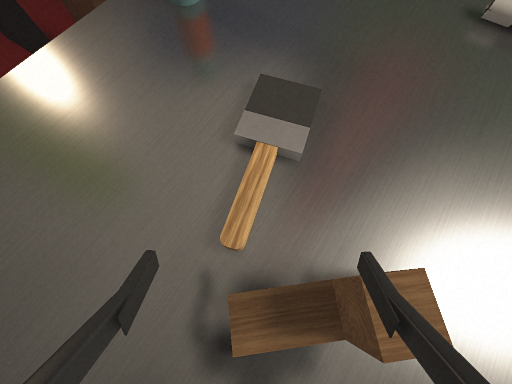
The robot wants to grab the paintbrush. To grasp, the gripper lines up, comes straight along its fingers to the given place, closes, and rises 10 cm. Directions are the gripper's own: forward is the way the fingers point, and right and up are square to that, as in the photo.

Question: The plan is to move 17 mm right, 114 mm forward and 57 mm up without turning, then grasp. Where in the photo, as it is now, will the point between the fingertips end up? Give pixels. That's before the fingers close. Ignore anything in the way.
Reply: [280, 98]

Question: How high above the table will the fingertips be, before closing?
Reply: 35 mm

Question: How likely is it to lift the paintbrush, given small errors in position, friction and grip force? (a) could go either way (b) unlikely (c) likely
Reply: b

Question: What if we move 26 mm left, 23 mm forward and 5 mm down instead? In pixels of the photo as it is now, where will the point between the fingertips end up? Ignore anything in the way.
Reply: [212, 236]
